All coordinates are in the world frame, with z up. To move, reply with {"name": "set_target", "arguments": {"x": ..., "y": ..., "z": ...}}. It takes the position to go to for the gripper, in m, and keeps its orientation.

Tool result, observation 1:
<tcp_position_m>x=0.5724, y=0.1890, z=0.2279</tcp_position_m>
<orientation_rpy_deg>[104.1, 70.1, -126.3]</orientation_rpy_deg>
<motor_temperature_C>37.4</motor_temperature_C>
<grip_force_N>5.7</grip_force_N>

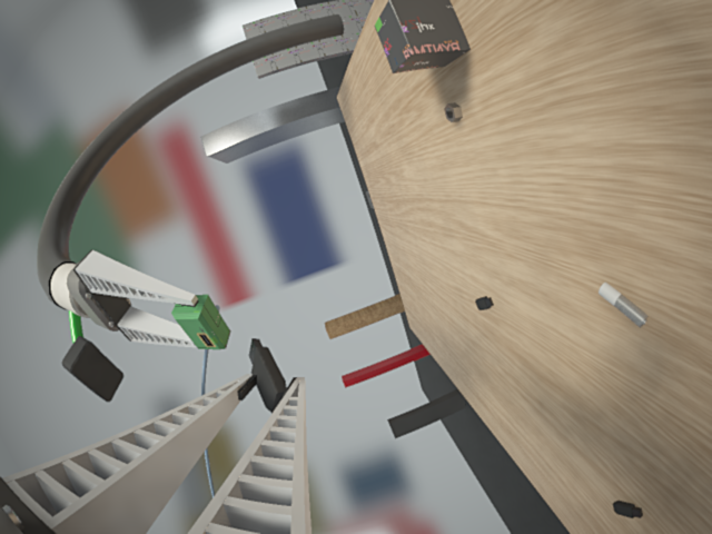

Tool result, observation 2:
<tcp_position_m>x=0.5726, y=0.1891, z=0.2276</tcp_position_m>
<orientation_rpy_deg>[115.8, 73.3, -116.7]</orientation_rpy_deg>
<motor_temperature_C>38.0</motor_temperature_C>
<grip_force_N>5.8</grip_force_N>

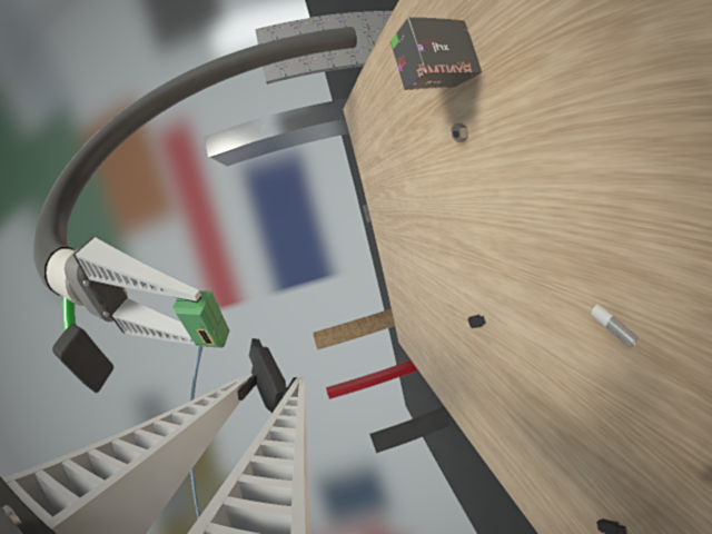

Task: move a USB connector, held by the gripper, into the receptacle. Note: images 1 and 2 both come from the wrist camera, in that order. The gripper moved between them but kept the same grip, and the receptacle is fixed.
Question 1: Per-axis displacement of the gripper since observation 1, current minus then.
x=0.0002, y=0.0001, z=-0.0003

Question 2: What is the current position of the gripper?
x=0.5726, y=0.1891, z=0.2276

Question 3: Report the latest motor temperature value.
38.0 C
